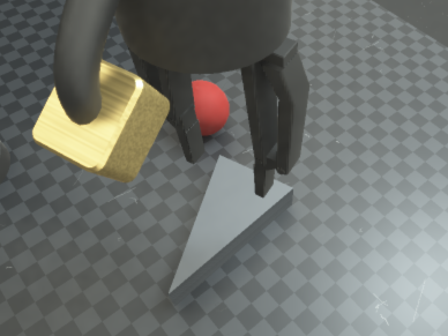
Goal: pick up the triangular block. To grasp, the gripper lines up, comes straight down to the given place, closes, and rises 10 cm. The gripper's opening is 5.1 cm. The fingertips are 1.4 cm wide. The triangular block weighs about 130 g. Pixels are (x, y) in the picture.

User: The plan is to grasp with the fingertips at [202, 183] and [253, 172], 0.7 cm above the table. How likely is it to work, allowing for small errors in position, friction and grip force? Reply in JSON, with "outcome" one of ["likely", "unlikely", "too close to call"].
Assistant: {"outcome": "too close to call"}
